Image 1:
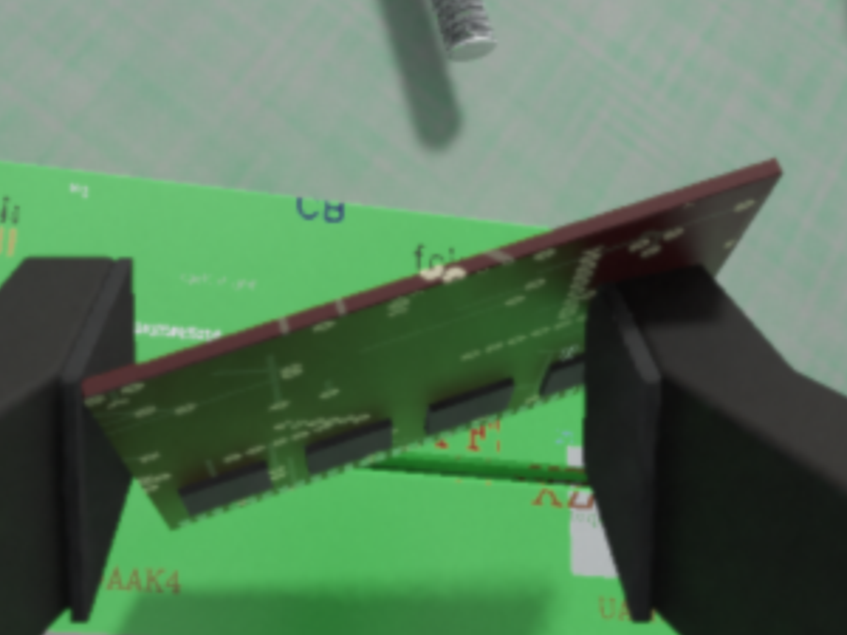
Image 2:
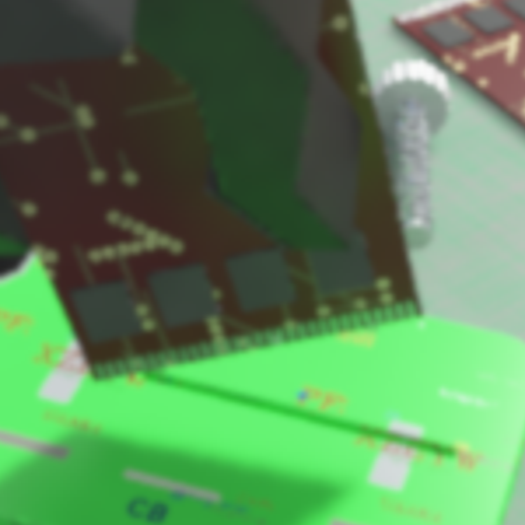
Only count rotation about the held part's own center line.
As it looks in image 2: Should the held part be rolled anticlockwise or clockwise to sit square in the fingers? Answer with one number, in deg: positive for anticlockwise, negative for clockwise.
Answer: -18
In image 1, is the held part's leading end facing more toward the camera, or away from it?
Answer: away
